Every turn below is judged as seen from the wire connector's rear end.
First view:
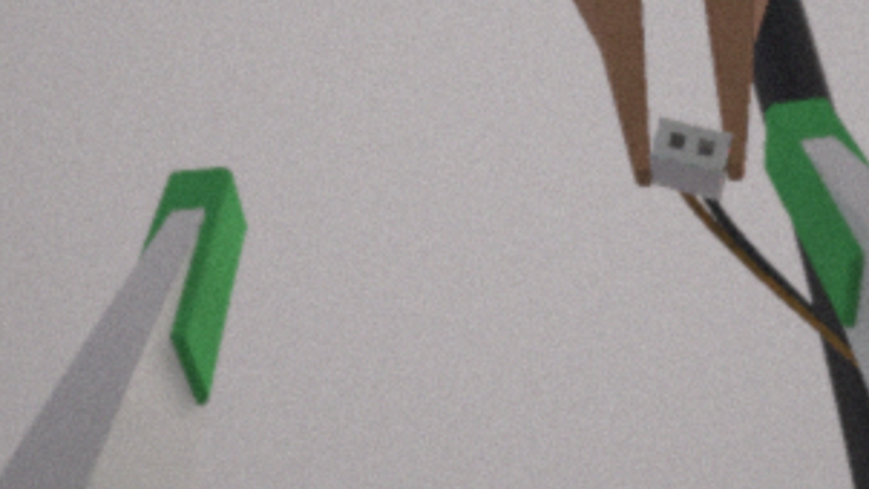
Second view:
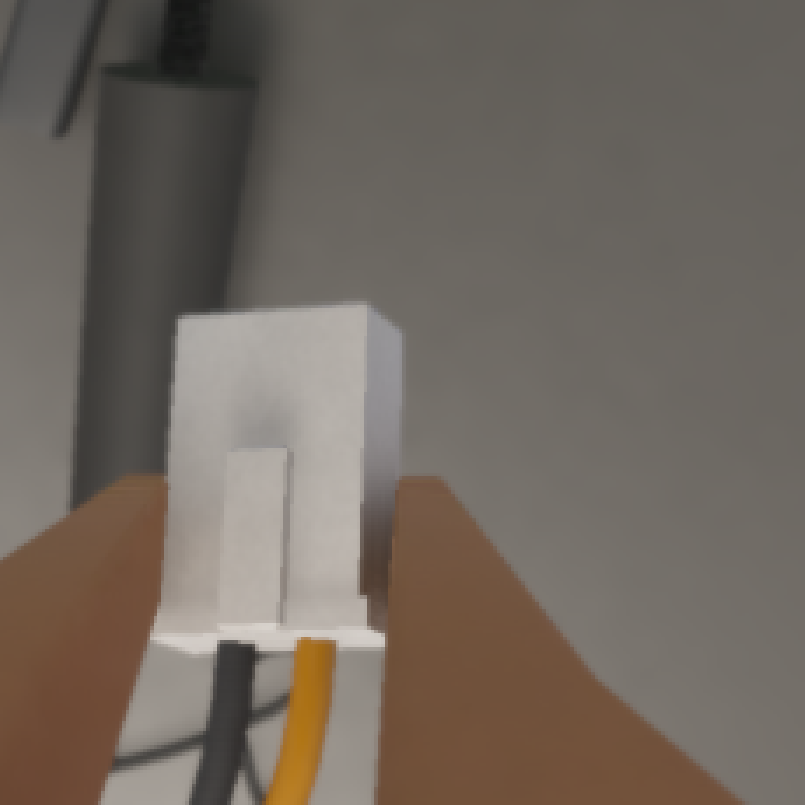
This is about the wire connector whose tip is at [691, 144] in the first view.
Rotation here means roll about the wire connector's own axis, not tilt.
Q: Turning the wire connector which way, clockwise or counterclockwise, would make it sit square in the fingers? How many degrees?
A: 18° clockwise

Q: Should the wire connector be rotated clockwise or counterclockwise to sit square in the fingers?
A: clockwise
